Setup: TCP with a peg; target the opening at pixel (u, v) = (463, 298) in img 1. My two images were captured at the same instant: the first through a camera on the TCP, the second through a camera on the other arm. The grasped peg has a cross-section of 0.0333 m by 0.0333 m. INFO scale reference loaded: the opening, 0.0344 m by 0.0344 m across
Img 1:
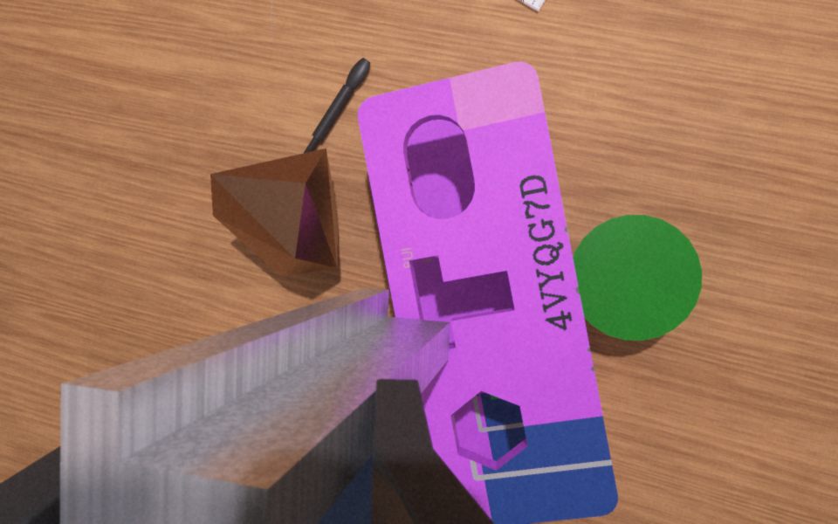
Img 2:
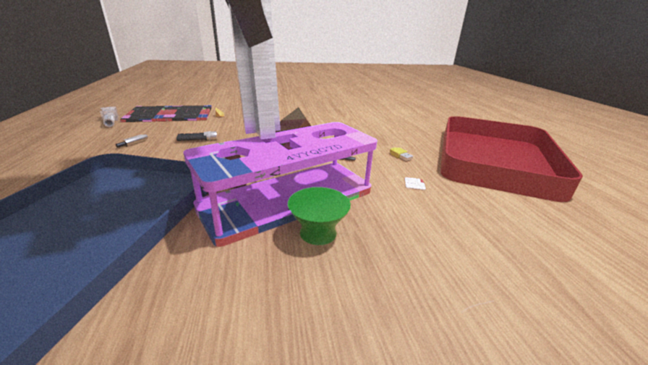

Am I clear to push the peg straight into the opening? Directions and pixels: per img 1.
Not yet. Swing the peg's rear end 5 degrees right, pivoting on its tip. Twist it 14 degrees counterclockwise, as seen from its rear end. Move the peg 21.3 mm right and 14.0 mm toward the top of the picture. Then slide it straight in.

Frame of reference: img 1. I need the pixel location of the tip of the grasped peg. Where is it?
[404, 336]

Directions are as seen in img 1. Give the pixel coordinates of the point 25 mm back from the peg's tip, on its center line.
[383, 351]

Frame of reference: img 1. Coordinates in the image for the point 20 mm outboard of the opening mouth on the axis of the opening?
[459, 305]

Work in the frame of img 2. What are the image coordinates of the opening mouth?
[285, 142]

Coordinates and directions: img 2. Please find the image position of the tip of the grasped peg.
[264, 133]

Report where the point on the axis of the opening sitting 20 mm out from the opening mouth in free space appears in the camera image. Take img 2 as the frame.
[285, 120]

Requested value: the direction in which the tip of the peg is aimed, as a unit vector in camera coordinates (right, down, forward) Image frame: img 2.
[0.01, 0.91, 0.42]

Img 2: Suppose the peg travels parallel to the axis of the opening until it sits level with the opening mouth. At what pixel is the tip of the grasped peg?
[265, 135]

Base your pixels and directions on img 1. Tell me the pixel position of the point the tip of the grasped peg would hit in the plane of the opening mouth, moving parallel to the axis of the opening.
[405, 335]

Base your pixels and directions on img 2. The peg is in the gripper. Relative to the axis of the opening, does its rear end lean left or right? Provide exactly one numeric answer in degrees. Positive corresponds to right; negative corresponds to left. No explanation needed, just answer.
-2
